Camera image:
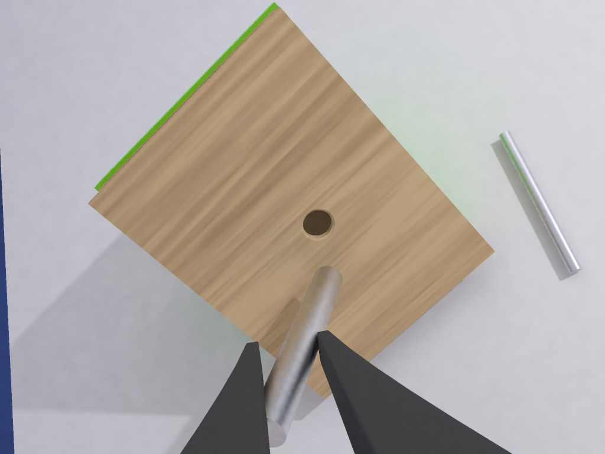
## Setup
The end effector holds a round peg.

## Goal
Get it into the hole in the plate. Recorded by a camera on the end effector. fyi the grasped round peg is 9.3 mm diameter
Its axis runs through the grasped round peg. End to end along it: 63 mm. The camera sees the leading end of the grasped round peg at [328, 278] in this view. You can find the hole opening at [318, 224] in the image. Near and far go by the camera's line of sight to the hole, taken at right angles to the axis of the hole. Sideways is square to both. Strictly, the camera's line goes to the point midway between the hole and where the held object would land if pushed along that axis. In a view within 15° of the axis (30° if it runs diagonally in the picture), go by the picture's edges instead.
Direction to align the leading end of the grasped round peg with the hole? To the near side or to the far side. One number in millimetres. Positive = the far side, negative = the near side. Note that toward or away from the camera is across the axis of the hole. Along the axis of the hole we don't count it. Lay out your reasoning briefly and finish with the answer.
Tip at [328, 278], hole at [318, 224]
Gap along the axis ≈ 10.5 mm
Pushed straight in, it lands at [323, 265]
Its miss has a component of 38.7 px to the far side
Scale that way ≈ 2.75 px/mm
Offset = 38.7 / 2.75 = 14.1 mm
=> -14.1
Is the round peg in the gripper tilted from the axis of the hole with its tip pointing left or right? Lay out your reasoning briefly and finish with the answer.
Tip at [328, 278]
50 mm back along its center line: [283, 389]
If it were straight, that would be at [366, 369]
The difference has a component of 85.7 px left
At about 4.18 px/mm, that's 85.7 / 4.18 = 20.5 mm
Its tail end leans asin(20.5 / 50) = 24° that way, so its tip points right
=> Right
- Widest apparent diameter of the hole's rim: 30 px
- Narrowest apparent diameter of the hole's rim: 28 px
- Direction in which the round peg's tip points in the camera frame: [0.26, -0.46, 0.85]
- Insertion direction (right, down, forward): [-0.13, -0.34, 0.93]
